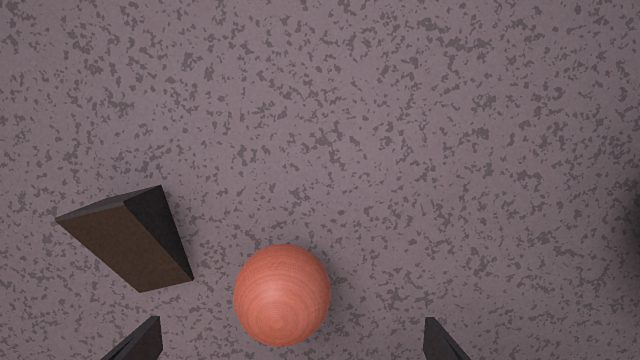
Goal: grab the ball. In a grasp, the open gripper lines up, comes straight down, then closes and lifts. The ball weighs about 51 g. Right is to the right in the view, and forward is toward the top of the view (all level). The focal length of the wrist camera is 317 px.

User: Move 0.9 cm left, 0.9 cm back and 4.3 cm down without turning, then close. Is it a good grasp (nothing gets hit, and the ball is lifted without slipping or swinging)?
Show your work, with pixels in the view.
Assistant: Open fingertips: (185, 293) and (381, 294)
Their height above the table: 3.4 cm
Way in: clear.
The fingers overlap it by 2.1 cm from their tips.
Width at the pads: 5.2 cm
Once gripped, the pads press on it about 10° from head-on.
Weight: about 51 g
Center of mass: (283, 292), 0.3 cm horizontally from the middle of where it's gripped
The pads can hold that.
Answer: Yes.
